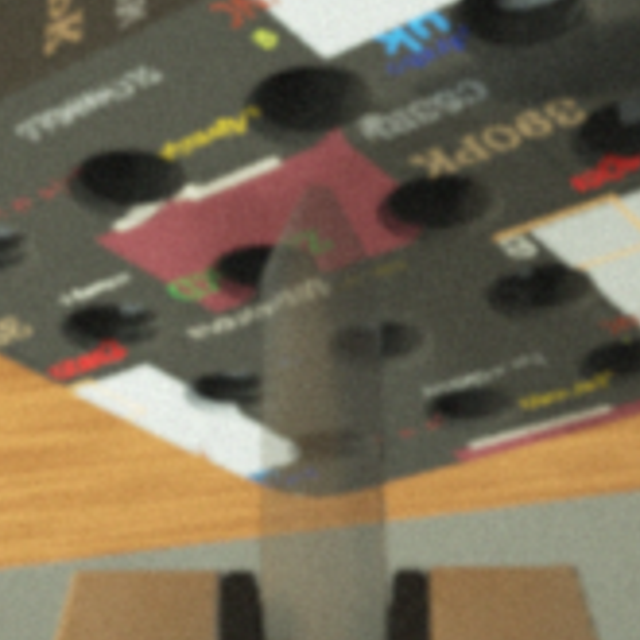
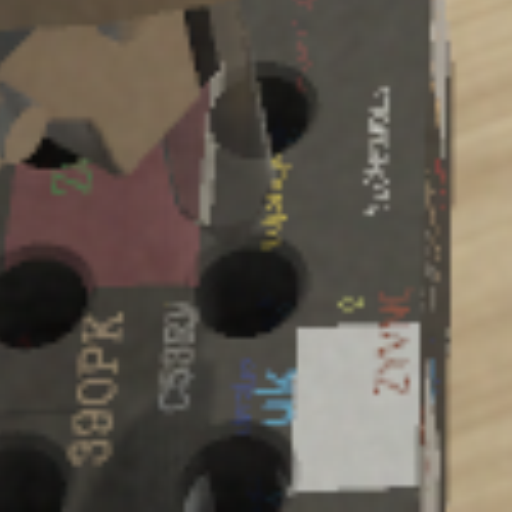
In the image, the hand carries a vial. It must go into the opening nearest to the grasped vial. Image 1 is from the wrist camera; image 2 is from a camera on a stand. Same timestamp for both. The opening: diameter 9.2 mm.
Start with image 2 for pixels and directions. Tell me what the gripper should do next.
It's lined up and straight, so guide it straight in.
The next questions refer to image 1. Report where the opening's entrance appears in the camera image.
(313, 108)
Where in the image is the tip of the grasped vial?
(318, 191)
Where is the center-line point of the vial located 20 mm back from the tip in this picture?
(322, 434)
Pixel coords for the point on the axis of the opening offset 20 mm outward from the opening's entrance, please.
(316, 340)
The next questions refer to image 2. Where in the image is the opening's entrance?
(246, 286)
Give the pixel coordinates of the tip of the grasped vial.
(234, 237)
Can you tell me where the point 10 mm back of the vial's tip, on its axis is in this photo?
(220, 166)
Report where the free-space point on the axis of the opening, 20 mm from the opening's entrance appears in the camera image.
(218, 145)
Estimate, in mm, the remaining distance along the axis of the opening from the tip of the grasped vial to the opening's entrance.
7 mm
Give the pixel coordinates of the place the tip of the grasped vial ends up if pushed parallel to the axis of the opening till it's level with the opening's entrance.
(244, 288)
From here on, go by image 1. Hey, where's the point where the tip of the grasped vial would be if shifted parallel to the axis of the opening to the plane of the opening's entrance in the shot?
(317, 108)
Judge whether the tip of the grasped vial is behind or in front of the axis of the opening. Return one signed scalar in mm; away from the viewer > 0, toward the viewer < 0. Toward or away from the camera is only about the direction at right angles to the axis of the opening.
0
